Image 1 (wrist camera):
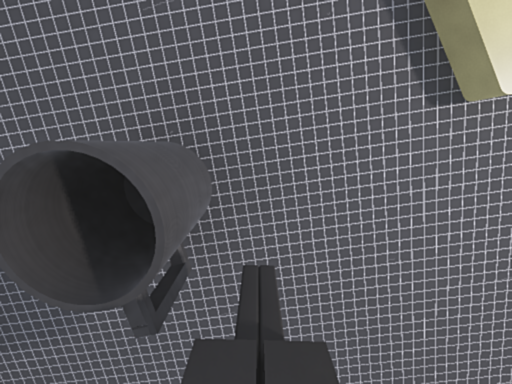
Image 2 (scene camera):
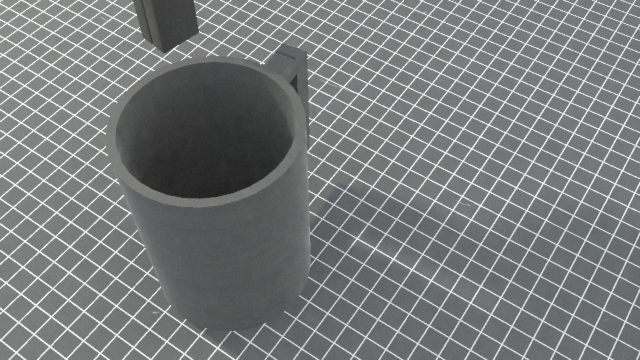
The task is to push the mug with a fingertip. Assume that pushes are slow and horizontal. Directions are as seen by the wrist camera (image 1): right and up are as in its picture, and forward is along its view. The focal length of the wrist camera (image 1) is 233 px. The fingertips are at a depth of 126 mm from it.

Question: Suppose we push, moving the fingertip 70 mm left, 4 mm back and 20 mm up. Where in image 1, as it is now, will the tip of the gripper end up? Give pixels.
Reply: (125, 244)

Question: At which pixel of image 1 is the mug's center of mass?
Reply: (144, 209)

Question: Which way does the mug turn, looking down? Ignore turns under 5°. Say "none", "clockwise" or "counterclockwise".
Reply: clockwise

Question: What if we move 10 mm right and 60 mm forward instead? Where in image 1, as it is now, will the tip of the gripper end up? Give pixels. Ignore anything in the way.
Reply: (269, 251)

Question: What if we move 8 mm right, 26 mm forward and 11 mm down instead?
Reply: (270, 282)
